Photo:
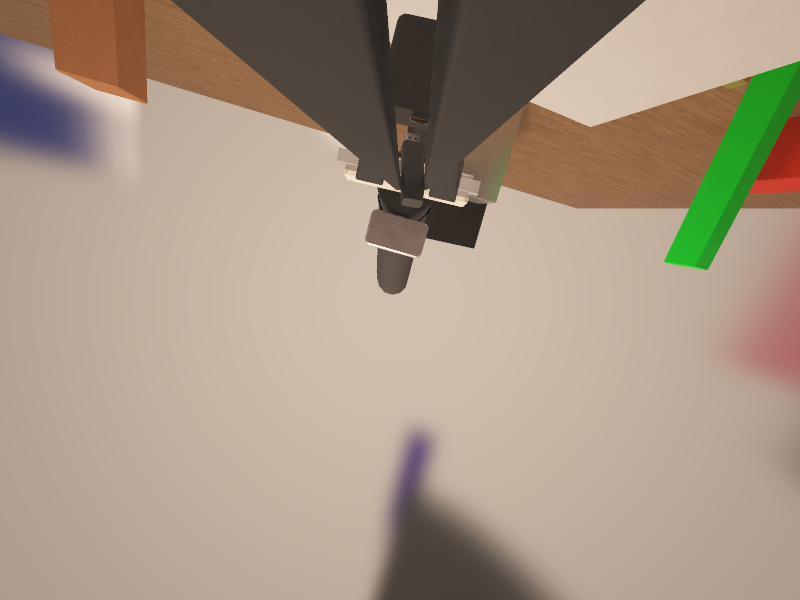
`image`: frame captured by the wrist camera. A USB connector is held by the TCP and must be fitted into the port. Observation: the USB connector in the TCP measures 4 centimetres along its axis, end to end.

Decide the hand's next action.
Tilt the USB connector's back end 11° left and 11° to the far side, pivoting on its tip. Twist it 13° counterclockwise, as seen from its back end. Shift the USB connector 1.8 mm right and 3.1 mm to the near side. Then guide it straight in.
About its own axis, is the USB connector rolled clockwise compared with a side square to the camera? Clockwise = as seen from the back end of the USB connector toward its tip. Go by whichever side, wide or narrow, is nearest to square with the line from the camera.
Yes
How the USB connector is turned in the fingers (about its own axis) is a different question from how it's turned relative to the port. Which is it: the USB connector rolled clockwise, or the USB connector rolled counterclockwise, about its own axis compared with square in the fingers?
Clockwise
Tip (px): (412,135)
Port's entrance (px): (419,120)
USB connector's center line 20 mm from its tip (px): (412,167)
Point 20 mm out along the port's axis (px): (410,156)
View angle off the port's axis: 51°
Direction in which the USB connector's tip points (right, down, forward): [0.01, -0.97, 0.25]
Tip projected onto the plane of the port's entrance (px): (414,123)
